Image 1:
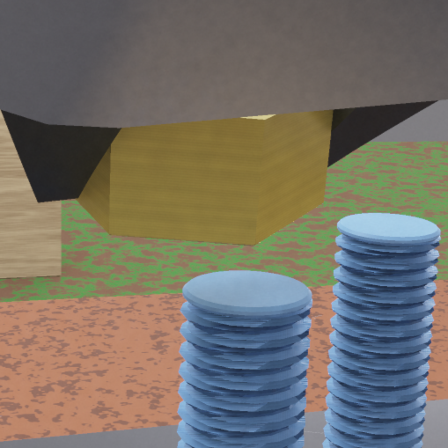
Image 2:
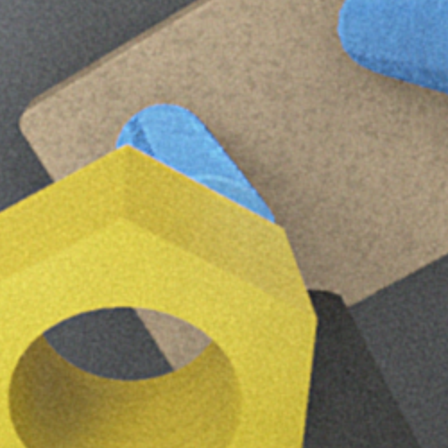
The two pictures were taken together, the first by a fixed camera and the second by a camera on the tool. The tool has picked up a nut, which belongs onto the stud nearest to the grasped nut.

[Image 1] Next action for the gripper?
Tilt the nut's tail end 10° to the far side, pivoting on its leading end. Shift the nut 10.2 mm right and 6.7 mm to the far side. Then slide it straight on.
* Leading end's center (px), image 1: (191, 194)
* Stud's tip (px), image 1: (247, 287)
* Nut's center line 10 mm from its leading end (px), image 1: (194, 137)
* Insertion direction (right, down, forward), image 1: [-0.05, 0.97, 0.25]
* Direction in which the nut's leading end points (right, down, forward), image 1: [-0.08, 0.91, 0.41]
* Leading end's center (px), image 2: (128, 303)
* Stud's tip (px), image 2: (203, 248)
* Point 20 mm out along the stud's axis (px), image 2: (223, 298)
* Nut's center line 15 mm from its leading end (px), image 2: (125, 374)
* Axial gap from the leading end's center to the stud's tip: 18.2 mm
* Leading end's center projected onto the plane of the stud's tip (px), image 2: (123, 257)
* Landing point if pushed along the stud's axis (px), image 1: (188, 297)
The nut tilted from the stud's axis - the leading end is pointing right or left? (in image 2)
Right
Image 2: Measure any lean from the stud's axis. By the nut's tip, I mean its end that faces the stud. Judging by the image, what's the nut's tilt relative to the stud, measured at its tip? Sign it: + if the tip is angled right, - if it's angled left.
5°
